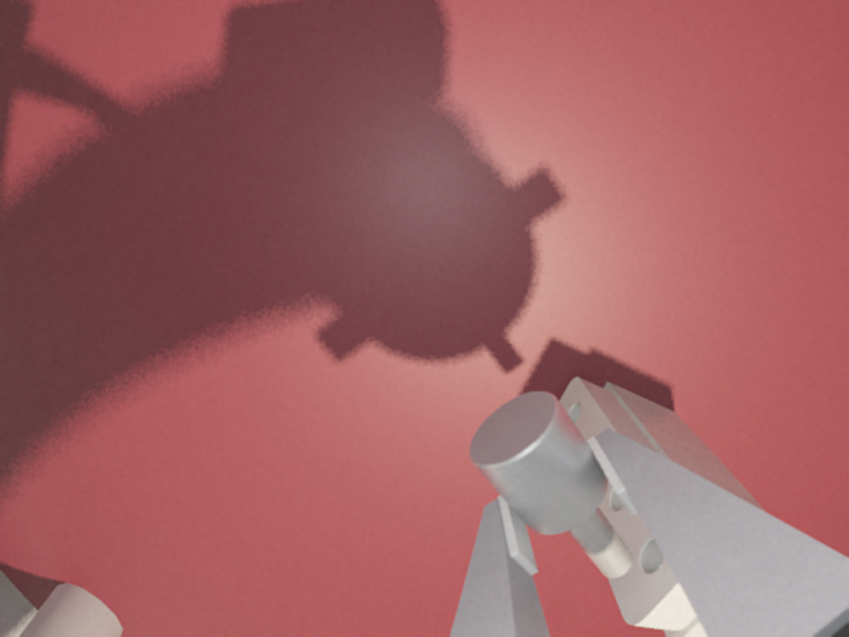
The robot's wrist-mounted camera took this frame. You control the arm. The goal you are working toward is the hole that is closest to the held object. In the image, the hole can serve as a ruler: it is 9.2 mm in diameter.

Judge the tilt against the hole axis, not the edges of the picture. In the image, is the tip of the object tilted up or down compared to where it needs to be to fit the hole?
down

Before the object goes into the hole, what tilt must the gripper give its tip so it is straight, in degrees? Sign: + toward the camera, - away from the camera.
+18°

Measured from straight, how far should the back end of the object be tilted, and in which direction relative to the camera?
18°, away from the camera

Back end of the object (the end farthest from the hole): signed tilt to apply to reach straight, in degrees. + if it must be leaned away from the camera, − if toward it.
18°

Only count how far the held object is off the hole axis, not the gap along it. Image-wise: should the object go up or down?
Up

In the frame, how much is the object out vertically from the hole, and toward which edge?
4.0 mm, toward the bottom edge

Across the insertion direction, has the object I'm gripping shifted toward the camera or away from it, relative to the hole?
It has shifted away from the camera.
